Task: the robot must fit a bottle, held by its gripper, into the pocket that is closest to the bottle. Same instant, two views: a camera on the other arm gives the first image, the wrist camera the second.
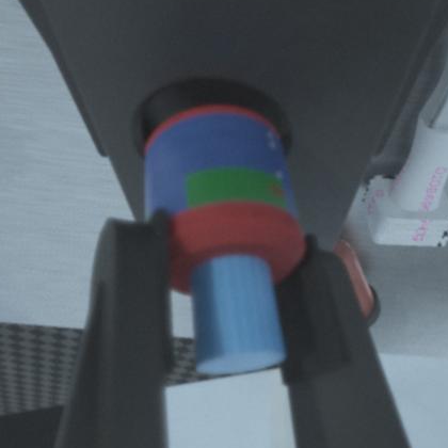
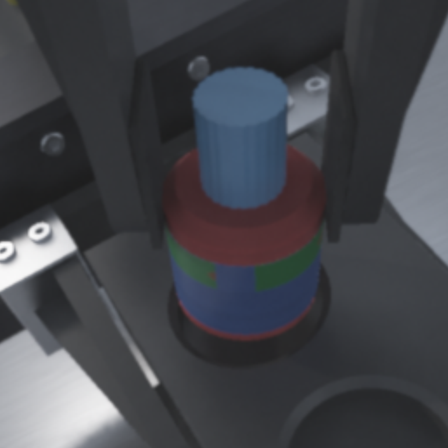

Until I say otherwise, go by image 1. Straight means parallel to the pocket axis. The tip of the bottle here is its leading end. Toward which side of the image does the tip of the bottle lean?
Left
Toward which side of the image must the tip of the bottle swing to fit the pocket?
Right
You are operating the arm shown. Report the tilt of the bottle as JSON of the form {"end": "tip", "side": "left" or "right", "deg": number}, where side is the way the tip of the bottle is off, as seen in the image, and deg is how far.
{"end": "tip", "side": "left", "deg": 8}
